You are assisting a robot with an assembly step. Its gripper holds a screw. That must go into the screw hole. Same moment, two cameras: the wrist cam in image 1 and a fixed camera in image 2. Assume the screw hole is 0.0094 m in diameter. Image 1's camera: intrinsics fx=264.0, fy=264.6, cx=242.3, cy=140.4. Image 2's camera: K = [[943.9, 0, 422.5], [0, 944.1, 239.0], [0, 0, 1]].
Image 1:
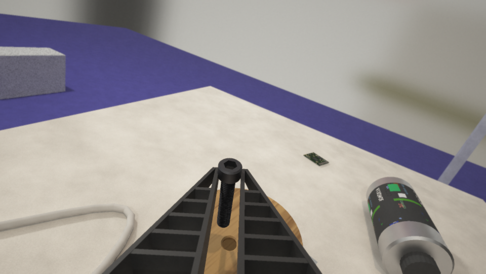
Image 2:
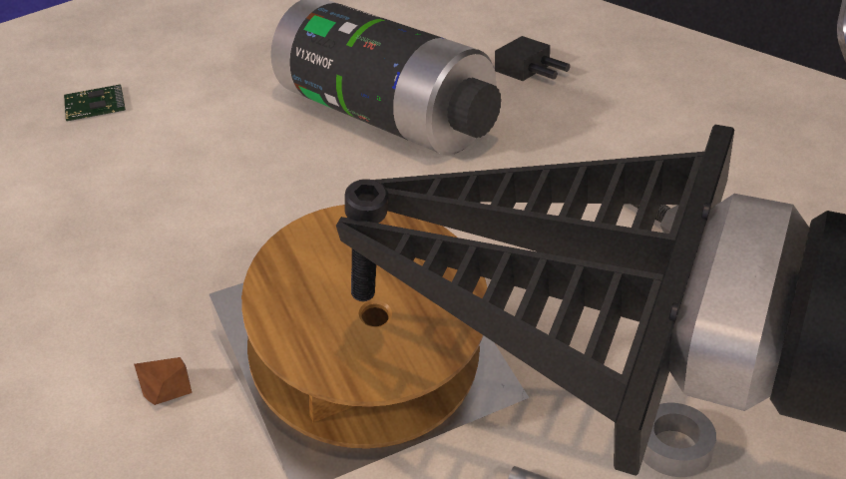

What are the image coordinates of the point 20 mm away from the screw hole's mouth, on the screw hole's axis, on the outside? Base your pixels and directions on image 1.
(232, 223)

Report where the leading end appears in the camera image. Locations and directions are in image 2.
(363, 292)

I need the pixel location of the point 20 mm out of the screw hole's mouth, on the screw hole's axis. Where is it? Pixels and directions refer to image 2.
(377, 277)

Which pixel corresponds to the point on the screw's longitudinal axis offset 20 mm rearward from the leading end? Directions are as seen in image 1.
(225, 200)

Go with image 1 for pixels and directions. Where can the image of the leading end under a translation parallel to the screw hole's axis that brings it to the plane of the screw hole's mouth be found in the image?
(221, 239)

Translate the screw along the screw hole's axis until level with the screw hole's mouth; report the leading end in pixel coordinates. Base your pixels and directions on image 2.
(361, 323)

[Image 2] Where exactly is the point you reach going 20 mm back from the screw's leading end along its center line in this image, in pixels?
(364, 253)

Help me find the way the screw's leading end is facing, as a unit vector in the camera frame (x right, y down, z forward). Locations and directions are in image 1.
[-0.12, 0.80, 0.59]

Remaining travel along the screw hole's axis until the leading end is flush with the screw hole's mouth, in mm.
17 mm

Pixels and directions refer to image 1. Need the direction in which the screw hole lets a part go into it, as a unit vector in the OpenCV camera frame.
[-0.12, 0.80, 0.59]

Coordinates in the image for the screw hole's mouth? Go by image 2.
(375, 313)

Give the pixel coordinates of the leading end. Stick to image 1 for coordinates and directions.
(223, 222)

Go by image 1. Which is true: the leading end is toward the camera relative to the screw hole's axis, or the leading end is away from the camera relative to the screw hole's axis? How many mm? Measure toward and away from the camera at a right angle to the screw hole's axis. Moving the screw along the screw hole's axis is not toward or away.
Away, 2 mm

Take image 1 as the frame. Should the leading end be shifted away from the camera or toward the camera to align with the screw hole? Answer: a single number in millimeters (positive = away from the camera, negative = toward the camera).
-2

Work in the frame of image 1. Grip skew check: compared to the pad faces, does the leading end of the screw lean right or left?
Left

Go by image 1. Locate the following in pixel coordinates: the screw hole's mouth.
(229, 243)
